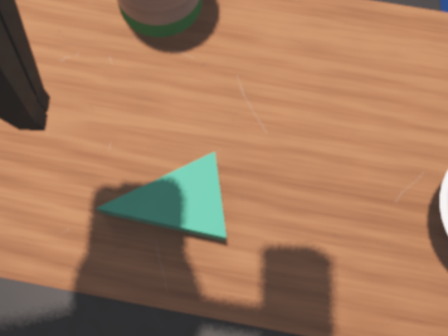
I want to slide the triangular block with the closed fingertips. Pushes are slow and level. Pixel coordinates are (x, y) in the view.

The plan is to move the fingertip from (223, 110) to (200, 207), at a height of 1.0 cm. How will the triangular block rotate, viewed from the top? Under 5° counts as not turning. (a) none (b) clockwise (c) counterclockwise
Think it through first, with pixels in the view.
In the view, it goes mostly down.
The center of mass is at (179, 201).
The push's line passes right of the center of mass.
Pushing down, right of the center of mass, turns it clockwise.
Answer: b
